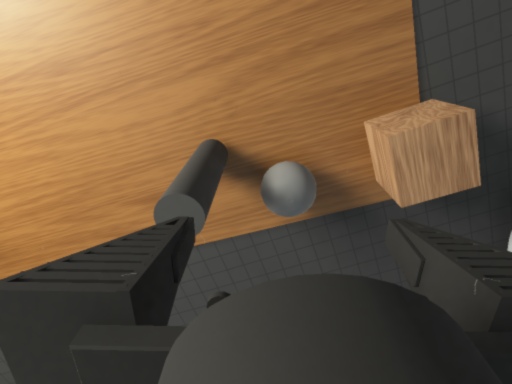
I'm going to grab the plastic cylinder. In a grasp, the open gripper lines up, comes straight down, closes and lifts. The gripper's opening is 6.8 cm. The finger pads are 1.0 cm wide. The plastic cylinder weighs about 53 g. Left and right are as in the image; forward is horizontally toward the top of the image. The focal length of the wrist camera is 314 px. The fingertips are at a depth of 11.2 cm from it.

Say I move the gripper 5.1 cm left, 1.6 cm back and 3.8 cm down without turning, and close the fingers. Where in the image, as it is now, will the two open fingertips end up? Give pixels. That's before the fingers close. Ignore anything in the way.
[110, 217] and [247, 219]

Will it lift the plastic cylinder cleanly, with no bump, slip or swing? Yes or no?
No

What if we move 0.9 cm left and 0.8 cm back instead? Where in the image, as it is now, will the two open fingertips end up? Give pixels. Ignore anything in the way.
[171, 248] and [356, 250]

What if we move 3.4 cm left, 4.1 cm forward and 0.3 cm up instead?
[69, 112] and [295, 113]

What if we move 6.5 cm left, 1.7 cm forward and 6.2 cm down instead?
[93, 139] and [222, 140]

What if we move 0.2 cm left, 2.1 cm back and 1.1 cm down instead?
[199, 258] and [363, 260]
